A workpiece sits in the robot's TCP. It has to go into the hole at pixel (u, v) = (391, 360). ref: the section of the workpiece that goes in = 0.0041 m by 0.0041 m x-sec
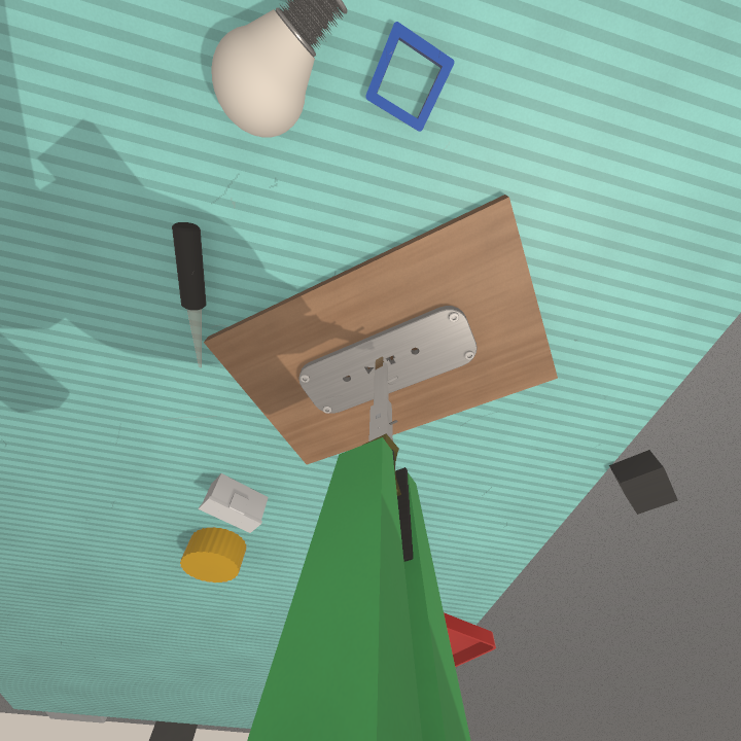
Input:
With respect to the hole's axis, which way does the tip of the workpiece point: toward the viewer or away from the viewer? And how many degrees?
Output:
Away, 0.1°
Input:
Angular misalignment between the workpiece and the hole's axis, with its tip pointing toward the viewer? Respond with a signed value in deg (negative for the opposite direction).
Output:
-0.1
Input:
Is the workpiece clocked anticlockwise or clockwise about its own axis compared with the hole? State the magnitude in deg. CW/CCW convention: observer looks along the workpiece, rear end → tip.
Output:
Unclear from this view: probably between 1.0° clockwise and 36.0° anticlockwise. I'd look again from closer, or from another side.
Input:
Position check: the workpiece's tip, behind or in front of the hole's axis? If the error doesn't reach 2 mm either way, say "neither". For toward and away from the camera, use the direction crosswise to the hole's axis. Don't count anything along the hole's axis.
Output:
In front
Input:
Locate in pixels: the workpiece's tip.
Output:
(381, 360)
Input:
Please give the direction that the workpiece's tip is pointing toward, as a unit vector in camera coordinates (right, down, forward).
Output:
[0.01, -0.56, 0.83]
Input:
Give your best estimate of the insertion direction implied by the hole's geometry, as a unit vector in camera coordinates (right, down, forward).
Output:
[0.01, -0.56, 0.83]
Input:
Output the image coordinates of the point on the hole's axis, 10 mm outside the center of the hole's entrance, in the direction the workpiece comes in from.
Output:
(392, 371)
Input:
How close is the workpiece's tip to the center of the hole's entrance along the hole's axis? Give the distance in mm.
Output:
11.9 mm
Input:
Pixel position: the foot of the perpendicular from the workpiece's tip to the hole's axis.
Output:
(392, 373)
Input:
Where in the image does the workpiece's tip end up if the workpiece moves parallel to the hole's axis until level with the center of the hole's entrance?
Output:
(381, 348)
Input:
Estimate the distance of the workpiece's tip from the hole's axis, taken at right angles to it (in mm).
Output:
9.1 mm
